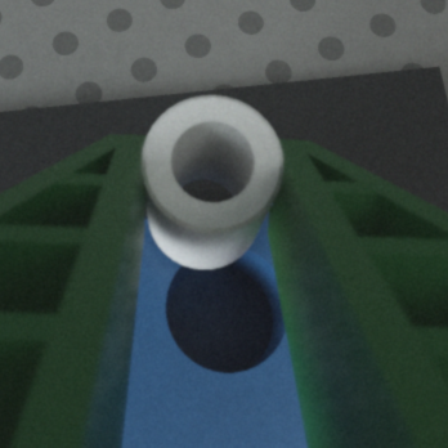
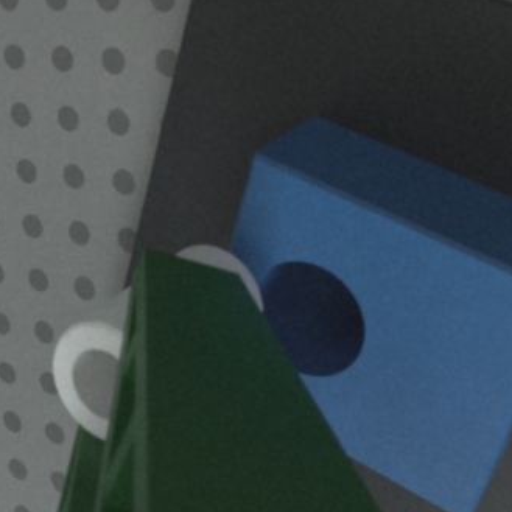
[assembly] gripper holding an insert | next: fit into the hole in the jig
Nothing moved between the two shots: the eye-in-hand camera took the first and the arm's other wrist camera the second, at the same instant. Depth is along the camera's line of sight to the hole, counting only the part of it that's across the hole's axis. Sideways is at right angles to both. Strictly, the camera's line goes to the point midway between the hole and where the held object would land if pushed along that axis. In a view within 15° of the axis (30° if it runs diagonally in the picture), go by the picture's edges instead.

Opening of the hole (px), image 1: (227, 307)
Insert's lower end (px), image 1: (204, 211)
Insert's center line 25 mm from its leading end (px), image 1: (211, 170)
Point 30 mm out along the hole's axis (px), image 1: (242, 281)
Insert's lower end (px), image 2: (212, 298)
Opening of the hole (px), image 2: (306, 319)
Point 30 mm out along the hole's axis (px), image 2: (209, 415)
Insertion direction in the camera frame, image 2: [0.52, -0.23, 0.82]
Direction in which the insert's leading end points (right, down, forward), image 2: [0.52, -0.23, 0.82]
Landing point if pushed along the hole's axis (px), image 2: (224, 288)
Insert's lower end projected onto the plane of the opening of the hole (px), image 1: (203, 217)
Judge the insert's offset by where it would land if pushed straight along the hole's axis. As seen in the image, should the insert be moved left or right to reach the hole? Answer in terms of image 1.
Right
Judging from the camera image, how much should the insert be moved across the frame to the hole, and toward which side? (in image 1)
3.3 mm toward the right
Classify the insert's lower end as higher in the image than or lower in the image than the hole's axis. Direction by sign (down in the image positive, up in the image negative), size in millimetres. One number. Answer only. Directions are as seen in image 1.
-13.5
